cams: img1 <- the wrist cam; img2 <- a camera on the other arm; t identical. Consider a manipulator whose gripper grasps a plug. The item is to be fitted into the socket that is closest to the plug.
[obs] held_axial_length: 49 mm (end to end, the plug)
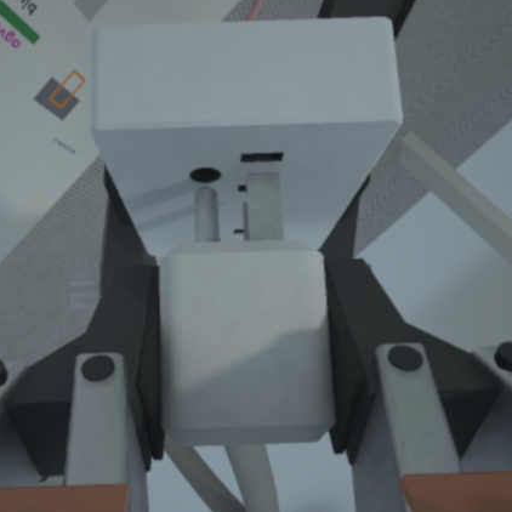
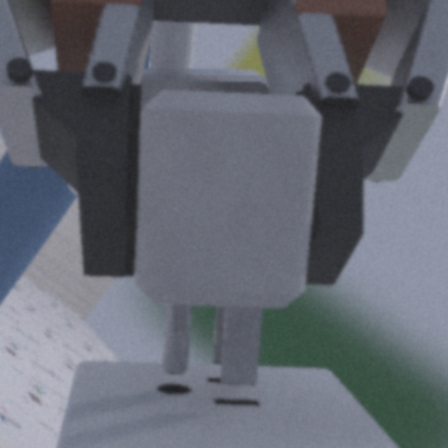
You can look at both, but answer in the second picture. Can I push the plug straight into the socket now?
Yes. It's lined up and straight, so slide it straight in.
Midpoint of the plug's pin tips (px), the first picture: [234, 190]
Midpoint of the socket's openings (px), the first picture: [233, 174]
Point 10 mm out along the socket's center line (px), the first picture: [235, 220]
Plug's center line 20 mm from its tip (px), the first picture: [238, 285]
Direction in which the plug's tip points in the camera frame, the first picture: [-0.03, -0.98, 0.18]
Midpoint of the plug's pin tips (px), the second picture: [206, 372]
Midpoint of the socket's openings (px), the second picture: [205, 390]
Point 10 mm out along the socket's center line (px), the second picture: [208, 338]
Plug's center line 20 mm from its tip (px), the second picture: [213, 267]
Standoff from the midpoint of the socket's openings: 3 mm
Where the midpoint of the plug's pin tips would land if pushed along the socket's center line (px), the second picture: [205, 390]
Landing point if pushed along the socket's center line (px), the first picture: [233, 174]
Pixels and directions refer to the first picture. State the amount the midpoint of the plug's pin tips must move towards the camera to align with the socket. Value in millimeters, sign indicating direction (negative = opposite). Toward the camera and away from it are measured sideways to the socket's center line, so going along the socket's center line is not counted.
0
